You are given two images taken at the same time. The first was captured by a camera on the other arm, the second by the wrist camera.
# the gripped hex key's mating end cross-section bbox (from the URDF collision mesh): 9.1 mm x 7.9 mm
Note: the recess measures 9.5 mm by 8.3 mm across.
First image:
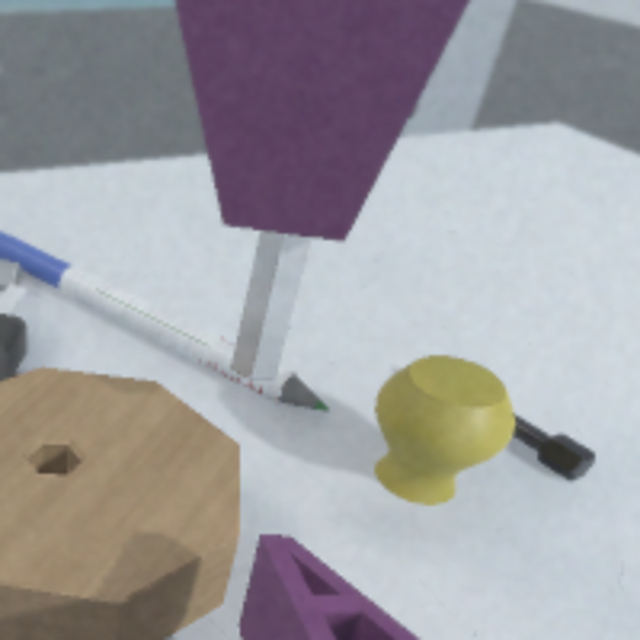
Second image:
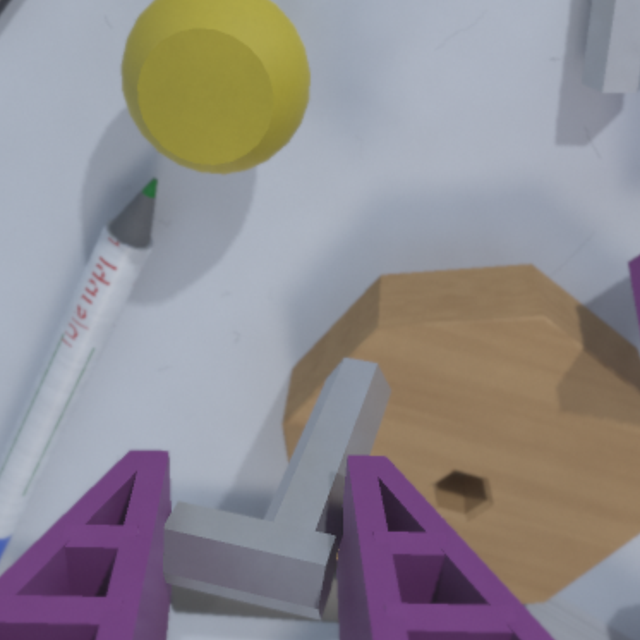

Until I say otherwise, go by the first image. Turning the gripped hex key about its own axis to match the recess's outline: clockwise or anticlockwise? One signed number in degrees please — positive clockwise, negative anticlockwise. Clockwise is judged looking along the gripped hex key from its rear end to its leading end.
13

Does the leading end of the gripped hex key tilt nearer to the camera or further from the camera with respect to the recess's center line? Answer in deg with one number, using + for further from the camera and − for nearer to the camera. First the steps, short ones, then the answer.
If it were straight, the gripped hex key would be seen about 57° from end-on
It's seen about 67° from end-on
Its rear end leans 67 - 57 = 10° further from the camera, so its leading end points nearer to the camera
Answer: -10

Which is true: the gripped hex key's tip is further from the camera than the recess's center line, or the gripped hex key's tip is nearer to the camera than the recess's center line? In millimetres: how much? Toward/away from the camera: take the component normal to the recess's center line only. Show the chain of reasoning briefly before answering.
The first image: leading end at (254, 372), recess at (54, 455)
The second image: leading end at (359, 382), recess at (460, 496)
Let g be the gap along the axis, d the offset away from the first image's camera, and s the offset to the right in the first image
s ≈ 33.1 mm
In the first image it looks 15.2 mm out along the axis: 0.76 g + 0.64 d - 0.1 s = 15.2
In the second image it looks -12.5 mm across the axis (right is positive): -1.0 d - 0.01 s = -12.5
Solving: g = 14.1 mm, d = 12.2 mm
Answer: Further, 12.2 mm
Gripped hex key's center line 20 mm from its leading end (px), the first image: (280, 259)
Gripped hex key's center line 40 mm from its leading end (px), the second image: (279, 586)
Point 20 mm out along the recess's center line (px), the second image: (466, 584)
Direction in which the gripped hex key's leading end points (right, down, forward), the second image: [0.27, -0.50, 0.82]
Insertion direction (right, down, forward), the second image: [0.11, -0.52, 0.85]
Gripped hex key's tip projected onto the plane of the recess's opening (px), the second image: (363, 329)
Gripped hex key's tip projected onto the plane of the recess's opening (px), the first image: (240, 435)
